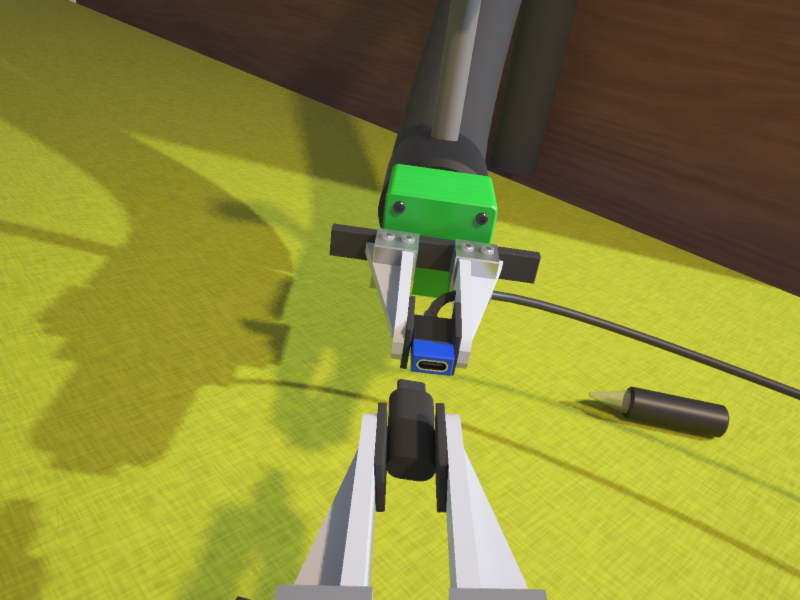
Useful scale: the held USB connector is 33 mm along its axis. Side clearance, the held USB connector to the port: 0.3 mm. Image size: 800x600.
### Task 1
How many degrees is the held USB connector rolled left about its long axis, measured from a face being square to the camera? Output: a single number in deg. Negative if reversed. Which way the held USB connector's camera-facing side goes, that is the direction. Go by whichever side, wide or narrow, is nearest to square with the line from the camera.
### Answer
-11
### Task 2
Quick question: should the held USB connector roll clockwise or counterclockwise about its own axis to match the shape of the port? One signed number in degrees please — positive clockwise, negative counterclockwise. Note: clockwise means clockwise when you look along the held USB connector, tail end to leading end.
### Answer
-3
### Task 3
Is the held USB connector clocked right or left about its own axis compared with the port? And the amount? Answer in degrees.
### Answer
3° right
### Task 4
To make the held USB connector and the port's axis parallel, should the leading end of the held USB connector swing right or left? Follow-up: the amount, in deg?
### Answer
0°
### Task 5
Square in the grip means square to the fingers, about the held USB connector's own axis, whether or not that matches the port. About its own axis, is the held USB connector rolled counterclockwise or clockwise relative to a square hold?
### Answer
clockwise
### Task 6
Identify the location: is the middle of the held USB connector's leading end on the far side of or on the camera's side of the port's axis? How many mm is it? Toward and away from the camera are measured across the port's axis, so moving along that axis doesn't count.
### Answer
4.5 mm to the camera's side
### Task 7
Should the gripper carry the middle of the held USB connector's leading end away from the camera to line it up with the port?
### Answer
yes
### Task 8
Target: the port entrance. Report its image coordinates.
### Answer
(432, 365)
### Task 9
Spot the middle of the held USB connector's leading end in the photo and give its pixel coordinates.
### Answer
(411, 383)
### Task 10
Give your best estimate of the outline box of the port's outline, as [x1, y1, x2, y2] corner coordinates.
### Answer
[418, 360, 446, 370]
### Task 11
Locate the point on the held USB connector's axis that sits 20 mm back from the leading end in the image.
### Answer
(411, 431)
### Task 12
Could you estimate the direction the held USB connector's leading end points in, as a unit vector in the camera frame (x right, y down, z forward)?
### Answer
[0.03, -0.50, 0.86]
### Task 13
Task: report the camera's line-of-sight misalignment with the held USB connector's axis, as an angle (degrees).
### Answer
38
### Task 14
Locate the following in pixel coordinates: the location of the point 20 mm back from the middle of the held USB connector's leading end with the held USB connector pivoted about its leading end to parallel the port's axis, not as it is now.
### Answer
(411, 431)
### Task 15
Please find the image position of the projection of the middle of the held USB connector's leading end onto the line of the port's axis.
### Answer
(433, 395)
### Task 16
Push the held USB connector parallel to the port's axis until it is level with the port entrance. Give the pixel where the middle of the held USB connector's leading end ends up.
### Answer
(411, 354)
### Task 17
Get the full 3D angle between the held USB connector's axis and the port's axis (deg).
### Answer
0
